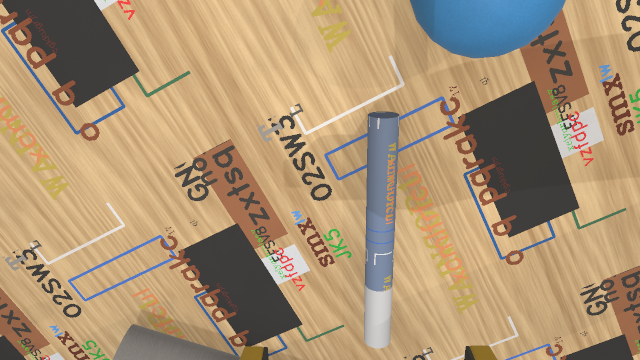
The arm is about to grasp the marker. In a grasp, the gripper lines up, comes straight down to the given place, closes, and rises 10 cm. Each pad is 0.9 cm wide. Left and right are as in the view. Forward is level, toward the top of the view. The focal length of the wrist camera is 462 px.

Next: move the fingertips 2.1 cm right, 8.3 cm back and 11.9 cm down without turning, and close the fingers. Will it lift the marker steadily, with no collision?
Yes.
